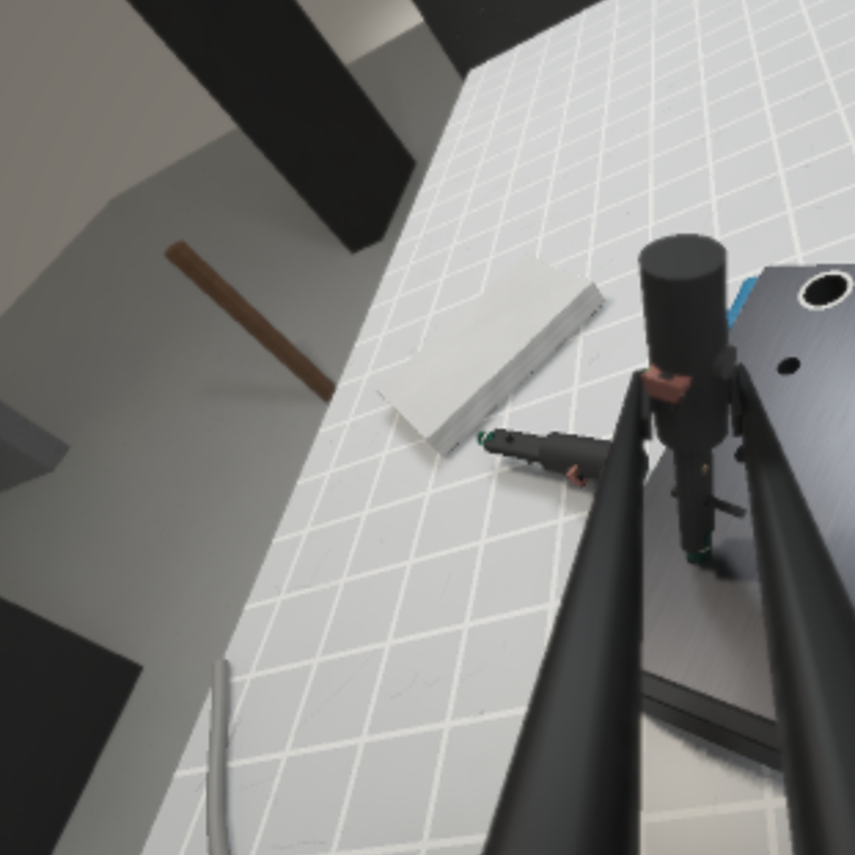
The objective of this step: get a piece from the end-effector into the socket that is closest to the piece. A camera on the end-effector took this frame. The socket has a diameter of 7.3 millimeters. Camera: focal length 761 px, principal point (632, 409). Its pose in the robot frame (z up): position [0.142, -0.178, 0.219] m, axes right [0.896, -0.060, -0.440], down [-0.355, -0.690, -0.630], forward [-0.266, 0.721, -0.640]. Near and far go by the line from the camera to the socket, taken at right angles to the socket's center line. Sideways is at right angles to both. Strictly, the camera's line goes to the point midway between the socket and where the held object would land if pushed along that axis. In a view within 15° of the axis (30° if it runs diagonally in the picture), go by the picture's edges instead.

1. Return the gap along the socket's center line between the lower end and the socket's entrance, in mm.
2.1
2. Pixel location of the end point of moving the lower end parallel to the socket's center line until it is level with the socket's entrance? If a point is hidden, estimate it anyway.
(702, 556)
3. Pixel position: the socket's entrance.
(698, 552)
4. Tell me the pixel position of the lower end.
(699, 552)
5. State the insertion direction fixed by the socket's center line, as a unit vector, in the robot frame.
[0.00, 0.00, -1.00]
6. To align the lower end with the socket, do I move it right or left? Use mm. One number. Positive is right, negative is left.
0.0
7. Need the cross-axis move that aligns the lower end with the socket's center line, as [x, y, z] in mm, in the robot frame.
[-0.7, 1.6, 0.0]
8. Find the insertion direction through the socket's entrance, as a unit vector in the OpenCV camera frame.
[0.44, 0.63, 0.64]
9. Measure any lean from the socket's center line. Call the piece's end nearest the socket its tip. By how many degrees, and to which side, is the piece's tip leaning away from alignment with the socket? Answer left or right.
20 degrees, left
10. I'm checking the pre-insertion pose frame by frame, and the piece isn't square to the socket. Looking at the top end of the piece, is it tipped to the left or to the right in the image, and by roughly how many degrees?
To the right, about 20°
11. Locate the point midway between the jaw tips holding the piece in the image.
(689, 376)
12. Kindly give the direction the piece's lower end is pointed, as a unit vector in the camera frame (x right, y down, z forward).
[0.09, 0.75, 0.66]
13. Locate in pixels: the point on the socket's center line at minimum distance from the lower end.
(695, 548)
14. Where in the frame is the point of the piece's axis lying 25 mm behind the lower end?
(695, 485)
